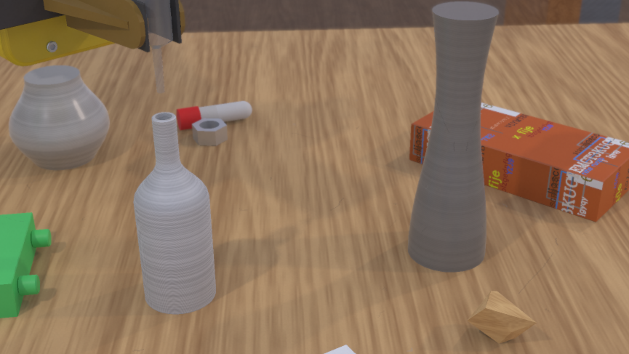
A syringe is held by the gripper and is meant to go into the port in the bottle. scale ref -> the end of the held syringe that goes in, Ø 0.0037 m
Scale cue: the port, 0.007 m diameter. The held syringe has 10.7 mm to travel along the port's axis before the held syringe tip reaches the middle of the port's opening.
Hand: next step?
It's lined up and straight, so slide it straight in.
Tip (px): (160, 92)
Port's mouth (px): (163, 116)
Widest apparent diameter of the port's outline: 17 px
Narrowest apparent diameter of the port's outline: 7 px
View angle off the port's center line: 67 deg
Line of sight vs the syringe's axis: 68 deg
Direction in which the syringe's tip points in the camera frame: [0.02, 0.89, 0.46]
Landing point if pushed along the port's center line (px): (163, 116)
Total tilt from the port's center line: 0 deg
